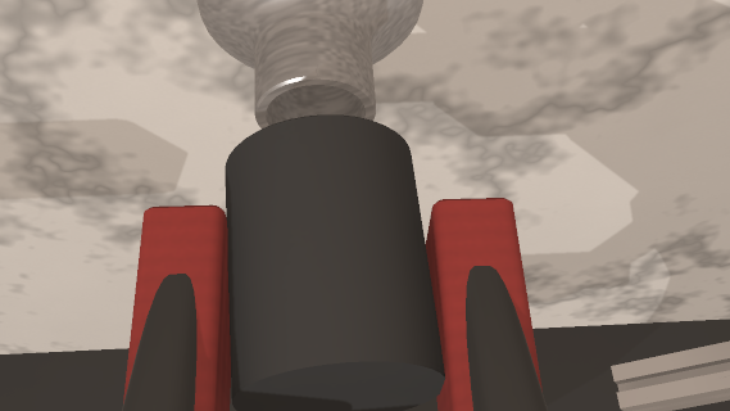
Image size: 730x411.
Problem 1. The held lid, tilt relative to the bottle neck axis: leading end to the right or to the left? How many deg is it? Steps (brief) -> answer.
Leading end at [318, 165]
20 mm back along its center line: [332, 315]
If it were straight, that would be at [324, 313]
The difference has a component of 7.9 px to the right
At about 8.72 px/mm, that's 7.9 / 8.72 = 0.9 mm
Its rear end leans asin(0.9 / 20) = 3° that way, so its leading end points to the left
Answer: left, 3 degrees
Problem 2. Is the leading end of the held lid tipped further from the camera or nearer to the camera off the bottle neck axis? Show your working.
Leading end at [318, 165]
20 mm back along its center line: [332, 315]
If it were straight, that would be at [324, 313]
The difference has a component of 2.1 px further from the camera
At about 3.36 px/mm, that's 2.1 / 3.36 = 0.6 mm
Its rear end leans asin(0.6 / 20) = 2° that way, so its leading end points nearer to the camera
Answer: nearer
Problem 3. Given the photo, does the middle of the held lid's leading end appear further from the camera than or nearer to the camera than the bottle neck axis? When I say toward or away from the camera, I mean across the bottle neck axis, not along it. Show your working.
Leading end at [318, 165], bottle neck at [315, 115]
Gap along the axis ≈ 11.4 mm
Pushed straight on, it lands at [315, 93]
Its miss has a component of 21.7 px nearer to the camera
Scale that way ≈ 4.37 px/mm
Offset = 21.7 / 4.37 = 5.0 mm
Answer: nearer
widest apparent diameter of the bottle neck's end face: 121 px
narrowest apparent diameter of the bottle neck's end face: 71 px
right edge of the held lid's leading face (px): [410, 158]
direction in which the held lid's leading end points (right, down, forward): [-0.09, -0.86, 0.49]
